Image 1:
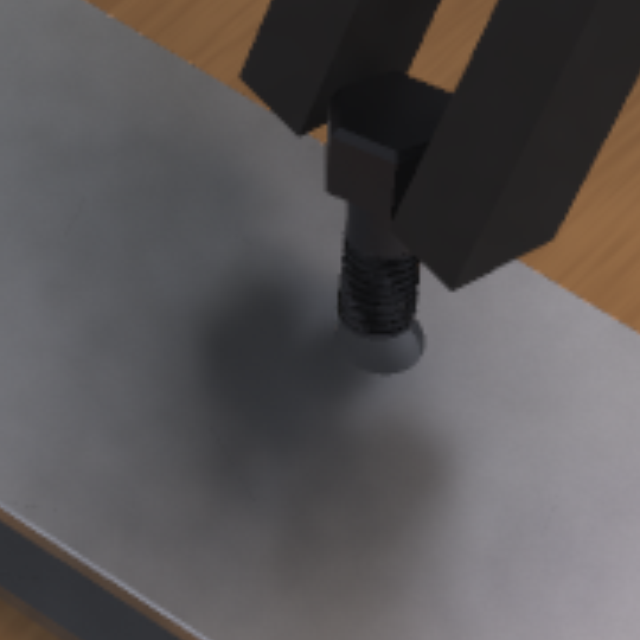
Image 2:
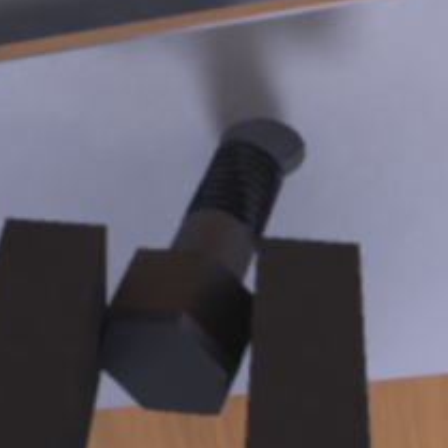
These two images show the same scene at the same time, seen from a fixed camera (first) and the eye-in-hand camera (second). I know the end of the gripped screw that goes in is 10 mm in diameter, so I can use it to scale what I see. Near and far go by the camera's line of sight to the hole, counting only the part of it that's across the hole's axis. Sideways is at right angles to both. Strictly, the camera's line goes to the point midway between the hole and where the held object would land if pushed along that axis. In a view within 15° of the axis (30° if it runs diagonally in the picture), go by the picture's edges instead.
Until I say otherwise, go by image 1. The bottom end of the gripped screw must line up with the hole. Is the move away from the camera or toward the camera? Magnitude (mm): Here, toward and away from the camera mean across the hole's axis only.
Toward, 0.8 mm
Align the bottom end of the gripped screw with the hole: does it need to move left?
No
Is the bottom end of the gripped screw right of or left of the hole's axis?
Left
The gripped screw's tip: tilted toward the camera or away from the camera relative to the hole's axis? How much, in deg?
Toward, 11 deg
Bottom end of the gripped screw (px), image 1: (376, 315)
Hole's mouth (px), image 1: (379, 336)
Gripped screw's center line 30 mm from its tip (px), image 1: (393, 134)
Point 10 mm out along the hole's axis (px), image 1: (394, 292)
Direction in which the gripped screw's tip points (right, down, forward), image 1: [0.05, 0.78, 0.62]
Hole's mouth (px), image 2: (262, 149)
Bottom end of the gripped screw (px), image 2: (249, 165)
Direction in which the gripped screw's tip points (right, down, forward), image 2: [0.31, -0.48, 0.82]
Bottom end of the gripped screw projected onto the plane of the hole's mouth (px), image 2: (250, 149)
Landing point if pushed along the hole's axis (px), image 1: (371, 328)
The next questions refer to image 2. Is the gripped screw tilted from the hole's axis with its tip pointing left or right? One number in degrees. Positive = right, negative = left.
14
